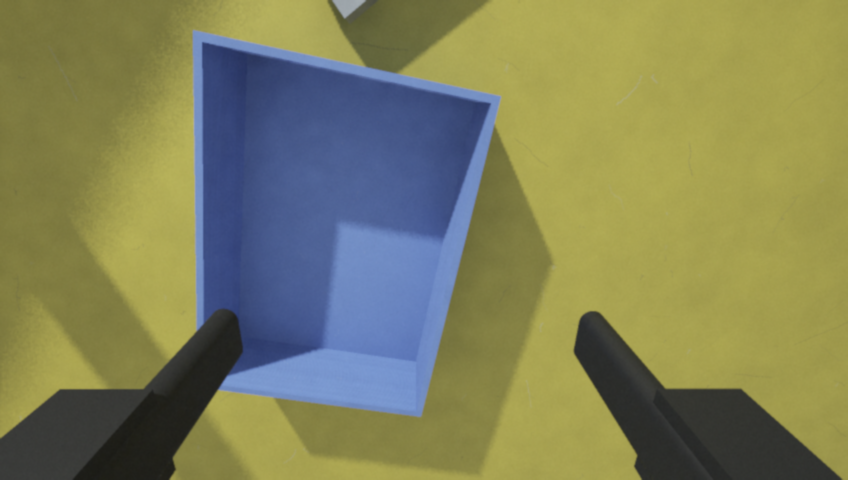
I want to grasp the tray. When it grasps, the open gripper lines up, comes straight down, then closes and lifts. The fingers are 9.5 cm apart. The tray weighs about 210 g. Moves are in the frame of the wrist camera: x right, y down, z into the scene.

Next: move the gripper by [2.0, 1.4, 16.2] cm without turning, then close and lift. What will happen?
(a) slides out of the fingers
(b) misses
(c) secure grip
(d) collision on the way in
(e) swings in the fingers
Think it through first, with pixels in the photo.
Open fingertips: [380, 296] and [513, 297]
Their height above the table: 1.3 cm
Way in: clear.
The fingers overlap it by 4.1 cm from their tips.
Width at the pads: 0.5 cm
Once gripped, the pads press on it head-on.
Weight: about 210 g
Center of mass: [340, 238], 7.8 cm horizontally from the middle of where it's gripped
The pads can hold that.
Answer: c

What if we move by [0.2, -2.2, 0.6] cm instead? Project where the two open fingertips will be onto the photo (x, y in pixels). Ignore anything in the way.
[258, 253] and [573, 256]

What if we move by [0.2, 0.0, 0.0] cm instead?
[248, 332] and [580, 333]

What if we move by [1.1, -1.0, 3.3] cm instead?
[315, 284] and [570, 286]

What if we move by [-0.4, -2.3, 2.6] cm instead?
[265, 247] and [534, 250]

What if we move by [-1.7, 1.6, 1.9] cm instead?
[218, 366] and [503, 367]

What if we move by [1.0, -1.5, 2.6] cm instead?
[304, 272] and [572, 274]

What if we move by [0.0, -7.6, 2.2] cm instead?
[273, 92] and [549, 99]

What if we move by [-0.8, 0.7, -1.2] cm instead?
[185, 372] and [561, 372]
